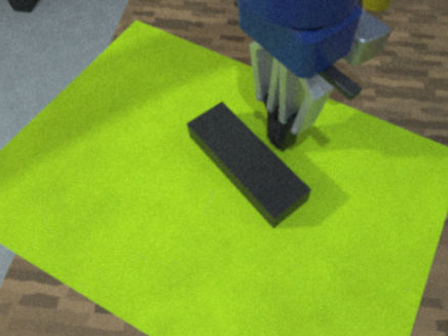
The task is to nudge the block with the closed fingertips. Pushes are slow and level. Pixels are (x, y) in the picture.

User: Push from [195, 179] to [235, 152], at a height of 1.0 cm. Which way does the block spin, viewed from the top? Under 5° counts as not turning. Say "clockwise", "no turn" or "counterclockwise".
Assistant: clockwise
